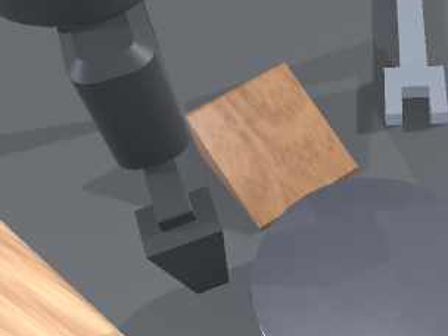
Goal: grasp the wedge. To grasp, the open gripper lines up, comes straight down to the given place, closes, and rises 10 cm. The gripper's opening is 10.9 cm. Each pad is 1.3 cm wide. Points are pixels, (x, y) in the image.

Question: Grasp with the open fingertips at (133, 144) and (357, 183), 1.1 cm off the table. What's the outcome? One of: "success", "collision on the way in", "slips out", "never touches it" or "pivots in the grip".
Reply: slips out
